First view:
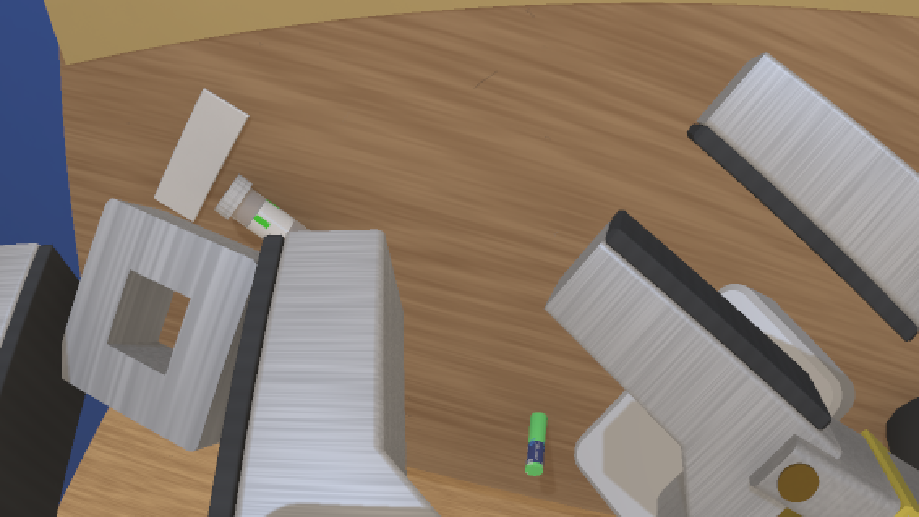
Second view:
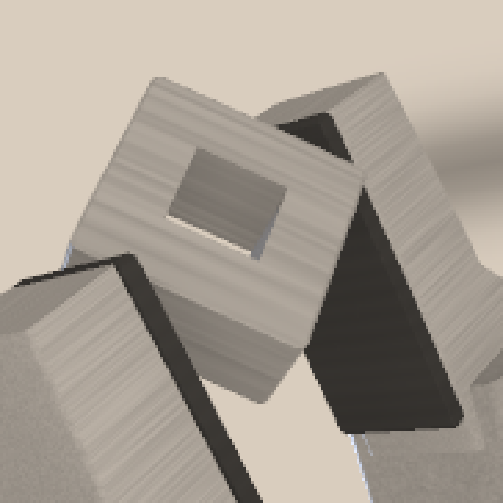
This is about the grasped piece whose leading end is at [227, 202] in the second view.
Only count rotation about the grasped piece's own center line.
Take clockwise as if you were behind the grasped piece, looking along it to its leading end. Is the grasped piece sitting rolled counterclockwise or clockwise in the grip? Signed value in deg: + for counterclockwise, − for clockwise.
-22
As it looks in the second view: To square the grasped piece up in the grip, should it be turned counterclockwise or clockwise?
clockwise
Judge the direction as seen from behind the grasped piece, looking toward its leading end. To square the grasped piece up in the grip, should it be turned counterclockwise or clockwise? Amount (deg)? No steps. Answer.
counterclockwise, 22°
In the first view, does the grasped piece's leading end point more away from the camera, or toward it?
away
